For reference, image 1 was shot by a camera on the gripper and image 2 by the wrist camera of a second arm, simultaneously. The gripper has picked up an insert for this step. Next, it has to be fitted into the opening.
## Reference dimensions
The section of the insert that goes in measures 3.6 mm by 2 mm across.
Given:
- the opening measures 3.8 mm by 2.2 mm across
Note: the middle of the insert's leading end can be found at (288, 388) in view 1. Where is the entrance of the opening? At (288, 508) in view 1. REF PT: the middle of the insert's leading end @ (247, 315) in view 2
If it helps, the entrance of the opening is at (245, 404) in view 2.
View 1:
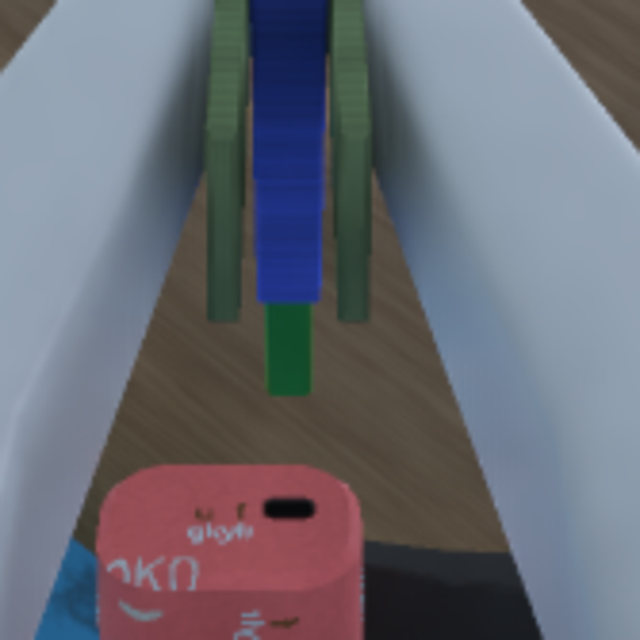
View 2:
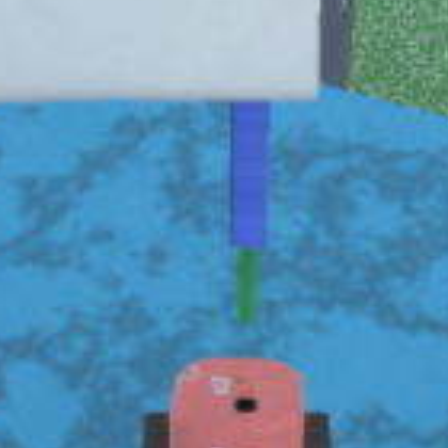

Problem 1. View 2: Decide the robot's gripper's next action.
It's lined up and straight, so push it straight in.

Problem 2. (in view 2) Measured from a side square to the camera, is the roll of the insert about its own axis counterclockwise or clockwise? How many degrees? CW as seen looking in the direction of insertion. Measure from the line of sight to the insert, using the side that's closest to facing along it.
Unclear from this view: probably between 26 degrees clockwise and 19 degrees counterclockwise. I'd look again from closer, or from another side.
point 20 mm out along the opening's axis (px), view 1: (288, 282)
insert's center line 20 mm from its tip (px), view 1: (288, 155)
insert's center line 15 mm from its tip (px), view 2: (249, 183)
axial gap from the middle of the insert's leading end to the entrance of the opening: 10.7 mm
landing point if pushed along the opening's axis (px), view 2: (245, 404)
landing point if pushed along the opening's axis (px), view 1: (288, 508)

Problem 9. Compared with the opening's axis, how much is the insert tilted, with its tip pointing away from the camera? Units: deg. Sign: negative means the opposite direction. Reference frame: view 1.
0
